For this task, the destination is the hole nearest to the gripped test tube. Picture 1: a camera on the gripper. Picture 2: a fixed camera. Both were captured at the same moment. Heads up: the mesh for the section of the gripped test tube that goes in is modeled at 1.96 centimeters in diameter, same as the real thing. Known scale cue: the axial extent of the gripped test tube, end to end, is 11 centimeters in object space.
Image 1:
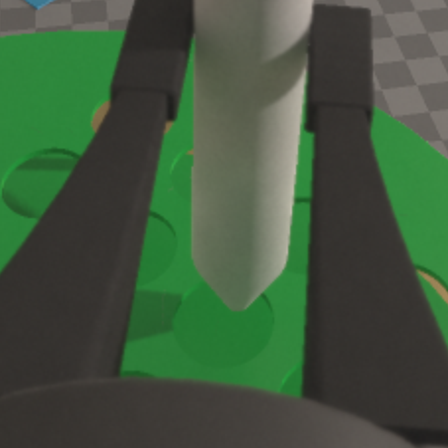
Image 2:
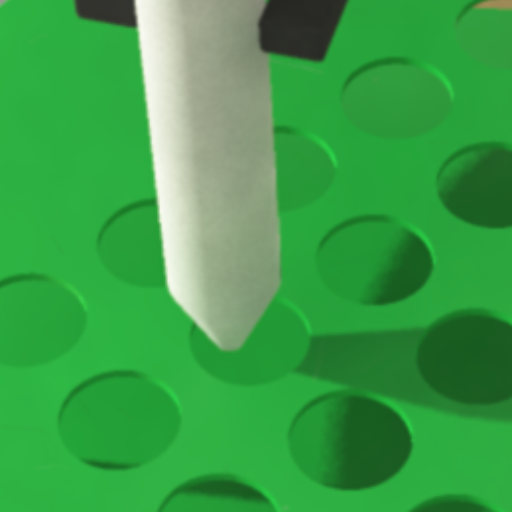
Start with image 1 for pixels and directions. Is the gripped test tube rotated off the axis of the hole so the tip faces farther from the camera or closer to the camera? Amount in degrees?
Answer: farther, 1°
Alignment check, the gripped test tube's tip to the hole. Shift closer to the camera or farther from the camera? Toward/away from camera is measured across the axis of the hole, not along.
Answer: closer
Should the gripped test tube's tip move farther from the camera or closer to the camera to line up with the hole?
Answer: closer
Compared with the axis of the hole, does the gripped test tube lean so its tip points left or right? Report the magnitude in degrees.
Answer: left, 1°
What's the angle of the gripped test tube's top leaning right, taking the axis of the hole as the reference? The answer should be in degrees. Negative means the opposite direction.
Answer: 1
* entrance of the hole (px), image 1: (223, 320)
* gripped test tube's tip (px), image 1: (237, 301)
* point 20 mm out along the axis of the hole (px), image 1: (224, 260)
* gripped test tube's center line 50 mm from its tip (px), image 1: (246, 141)
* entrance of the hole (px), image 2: (249, 337)
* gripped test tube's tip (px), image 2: (230, 340)
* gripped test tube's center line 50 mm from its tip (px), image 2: (213, 145)
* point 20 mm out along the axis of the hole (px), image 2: (245, 266)
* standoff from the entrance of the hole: 2.3 mm
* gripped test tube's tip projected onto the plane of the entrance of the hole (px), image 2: (230, 347)
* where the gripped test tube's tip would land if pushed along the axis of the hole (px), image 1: (237, 307)
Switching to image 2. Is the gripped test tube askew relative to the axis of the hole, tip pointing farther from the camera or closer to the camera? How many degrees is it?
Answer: closer, 1°
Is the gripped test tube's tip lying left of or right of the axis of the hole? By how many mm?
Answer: left, 3.5 mm
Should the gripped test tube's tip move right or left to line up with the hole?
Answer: right
